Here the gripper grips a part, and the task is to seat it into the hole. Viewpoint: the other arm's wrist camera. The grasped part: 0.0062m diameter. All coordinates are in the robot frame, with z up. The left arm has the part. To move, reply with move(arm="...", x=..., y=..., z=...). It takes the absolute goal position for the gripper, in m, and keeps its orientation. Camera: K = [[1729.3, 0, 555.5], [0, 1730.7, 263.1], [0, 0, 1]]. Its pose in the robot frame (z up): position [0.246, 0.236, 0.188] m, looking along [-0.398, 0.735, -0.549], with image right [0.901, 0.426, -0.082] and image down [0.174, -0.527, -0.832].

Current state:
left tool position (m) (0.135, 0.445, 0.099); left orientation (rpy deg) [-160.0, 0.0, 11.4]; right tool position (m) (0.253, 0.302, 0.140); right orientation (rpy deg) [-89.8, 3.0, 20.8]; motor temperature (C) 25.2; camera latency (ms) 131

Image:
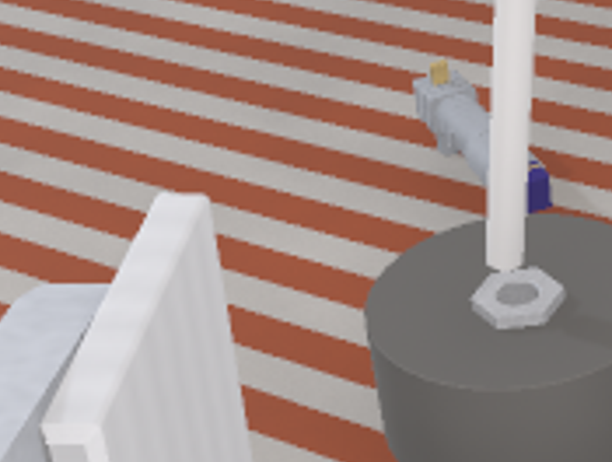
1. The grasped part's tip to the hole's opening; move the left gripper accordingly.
move(arm="left", x=0.136, y=0.446, z=0.092)
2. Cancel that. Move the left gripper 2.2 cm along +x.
move(arm="left", x=0.157, y=0.445, z=0.099)
